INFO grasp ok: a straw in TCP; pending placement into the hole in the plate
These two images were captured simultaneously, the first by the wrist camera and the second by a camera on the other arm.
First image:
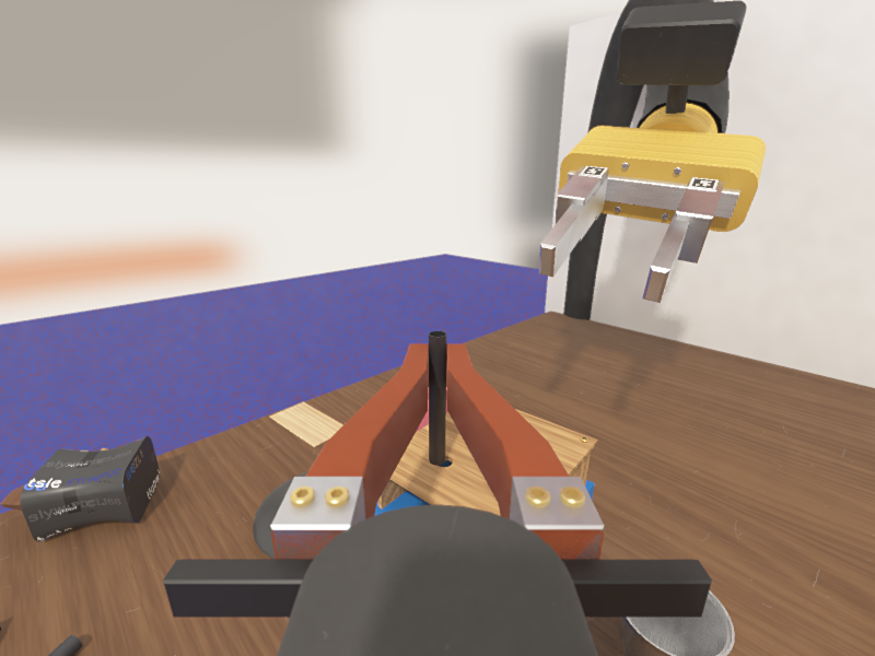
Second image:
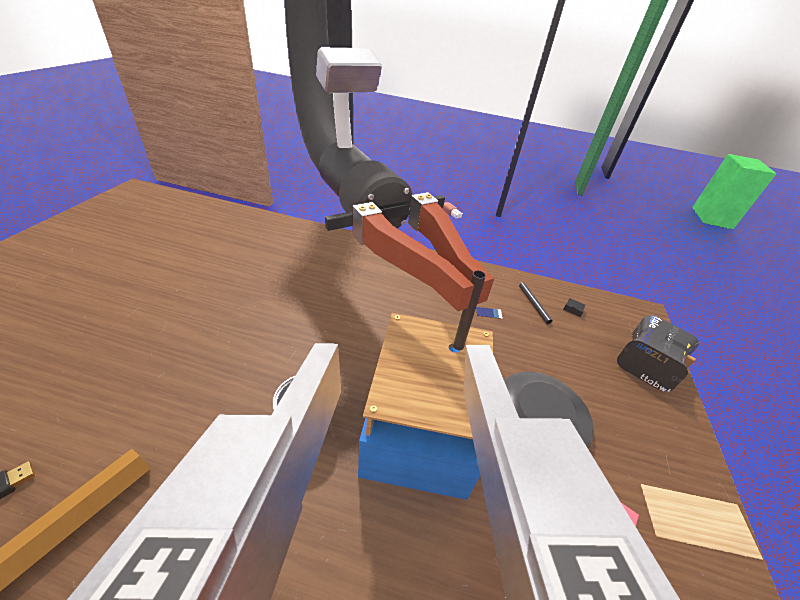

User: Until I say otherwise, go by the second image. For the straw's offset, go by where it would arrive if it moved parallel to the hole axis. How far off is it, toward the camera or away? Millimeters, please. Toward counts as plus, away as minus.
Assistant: -2.5 mm
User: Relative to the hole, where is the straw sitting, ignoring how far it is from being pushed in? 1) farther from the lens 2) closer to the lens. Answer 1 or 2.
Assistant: 1
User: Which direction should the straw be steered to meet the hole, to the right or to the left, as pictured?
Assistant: It should be steered to the left.
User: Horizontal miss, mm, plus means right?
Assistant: 2.5 mm
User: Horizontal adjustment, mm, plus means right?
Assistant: -2.5 mm
